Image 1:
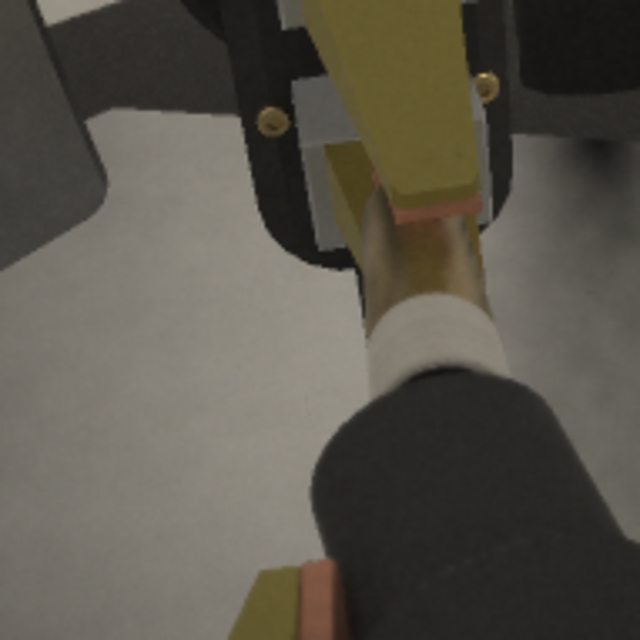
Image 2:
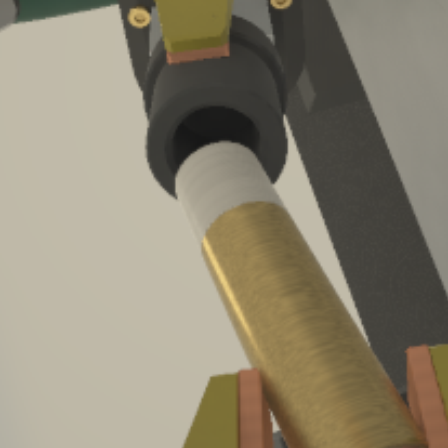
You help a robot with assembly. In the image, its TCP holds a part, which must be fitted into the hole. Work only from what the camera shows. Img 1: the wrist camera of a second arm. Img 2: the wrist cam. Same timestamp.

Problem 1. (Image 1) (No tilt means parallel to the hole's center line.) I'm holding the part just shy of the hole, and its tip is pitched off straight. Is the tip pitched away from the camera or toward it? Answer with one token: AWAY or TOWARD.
TOWARD

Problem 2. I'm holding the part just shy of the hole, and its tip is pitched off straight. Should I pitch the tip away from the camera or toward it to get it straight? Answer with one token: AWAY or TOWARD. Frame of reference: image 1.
AWAY

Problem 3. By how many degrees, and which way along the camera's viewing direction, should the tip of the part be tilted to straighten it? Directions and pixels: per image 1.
16° away from the camera

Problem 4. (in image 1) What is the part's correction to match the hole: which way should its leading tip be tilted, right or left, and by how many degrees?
Right, 7 degrees

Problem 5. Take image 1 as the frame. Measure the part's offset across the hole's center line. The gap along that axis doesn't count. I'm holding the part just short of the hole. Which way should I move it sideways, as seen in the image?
Left.

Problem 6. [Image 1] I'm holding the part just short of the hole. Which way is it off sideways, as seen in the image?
Right.

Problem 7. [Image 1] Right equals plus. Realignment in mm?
-2 mm
